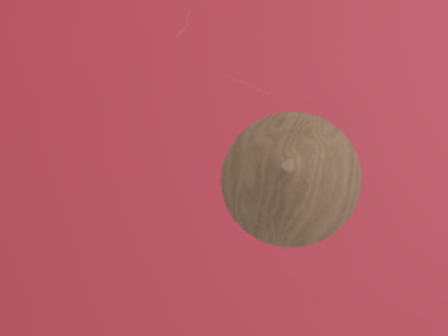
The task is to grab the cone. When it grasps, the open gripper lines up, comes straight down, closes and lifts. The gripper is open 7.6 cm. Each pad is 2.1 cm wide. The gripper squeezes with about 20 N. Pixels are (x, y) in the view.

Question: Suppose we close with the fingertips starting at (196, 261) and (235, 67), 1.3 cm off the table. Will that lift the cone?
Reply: No.
